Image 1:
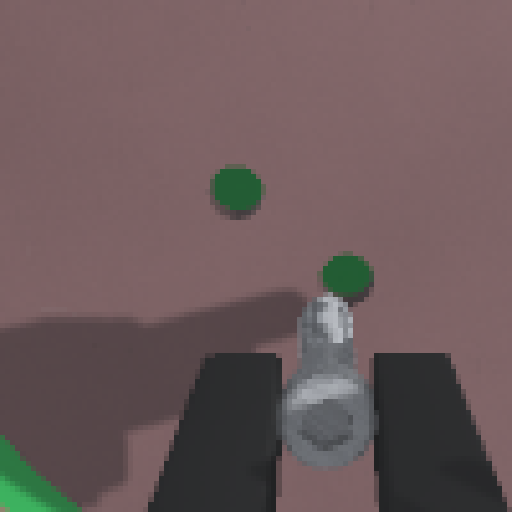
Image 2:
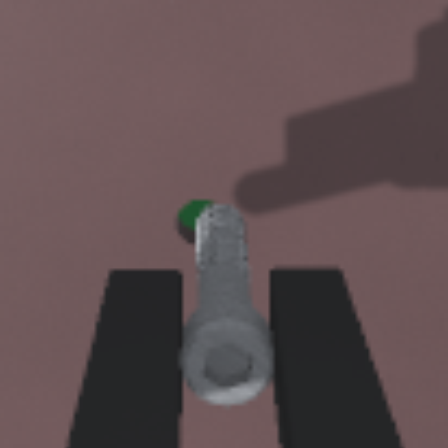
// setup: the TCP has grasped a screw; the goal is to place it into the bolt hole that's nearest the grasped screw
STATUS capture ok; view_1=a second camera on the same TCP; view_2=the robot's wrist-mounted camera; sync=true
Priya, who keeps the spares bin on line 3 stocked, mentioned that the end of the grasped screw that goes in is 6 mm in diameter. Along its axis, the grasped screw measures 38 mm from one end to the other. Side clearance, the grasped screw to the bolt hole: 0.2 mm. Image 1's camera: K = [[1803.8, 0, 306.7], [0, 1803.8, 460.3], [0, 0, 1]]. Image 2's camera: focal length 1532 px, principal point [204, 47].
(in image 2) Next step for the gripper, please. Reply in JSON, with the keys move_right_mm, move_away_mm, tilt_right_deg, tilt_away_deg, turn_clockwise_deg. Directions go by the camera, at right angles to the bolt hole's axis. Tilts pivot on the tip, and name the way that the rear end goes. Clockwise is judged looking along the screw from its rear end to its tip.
{"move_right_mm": -2.4, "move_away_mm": 2.6, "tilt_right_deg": 0, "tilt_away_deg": 0, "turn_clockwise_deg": 0}
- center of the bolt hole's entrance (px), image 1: [346, 280]
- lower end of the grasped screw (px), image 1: [326, 320]
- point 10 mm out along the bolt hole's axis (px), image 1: [347, 301]
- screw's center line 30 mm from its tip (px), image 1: [326, 400]
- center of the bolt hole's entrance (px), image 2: [201, 222]
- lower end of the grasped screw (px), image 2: [220, 225]
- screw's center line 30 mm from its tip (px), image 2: [226, 332]
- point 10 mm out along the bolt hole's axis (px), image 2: [201, 253]
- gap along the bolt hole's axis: 7.8 mm
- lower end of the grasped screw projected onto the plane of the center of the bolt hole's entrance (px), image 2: [219, 202]
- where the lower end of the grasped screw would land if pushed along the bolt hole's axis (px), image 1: [326, 302]

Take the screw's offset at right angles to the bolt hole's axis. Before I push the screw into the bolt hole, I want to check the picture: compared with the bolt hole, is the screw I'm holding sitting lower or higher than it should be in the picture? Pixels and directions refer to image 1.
lower

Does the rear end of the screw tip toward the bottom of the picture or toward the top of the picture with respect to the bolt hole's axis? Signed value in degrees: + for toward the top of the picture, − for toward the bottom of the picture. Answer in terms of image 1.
0
